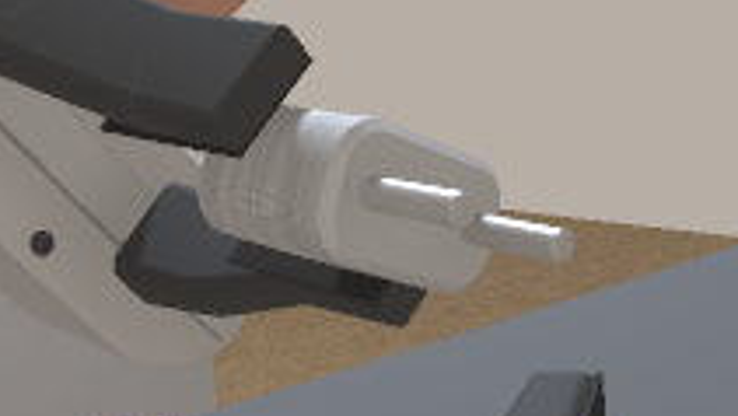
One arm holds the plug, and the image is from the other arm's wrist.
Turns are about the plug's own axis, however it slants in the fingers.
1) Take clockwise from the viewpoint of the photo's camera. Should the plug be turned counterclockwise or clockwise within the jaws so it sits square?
Clockwise
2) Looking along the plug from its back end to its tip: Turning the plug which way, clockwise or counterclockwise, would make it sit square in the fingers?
Counterclockwise
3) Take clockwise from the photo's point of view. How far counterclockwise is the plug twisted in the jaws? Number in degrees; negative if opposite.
24
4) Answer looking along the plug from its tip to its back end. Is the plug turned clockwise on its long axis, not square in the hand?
No
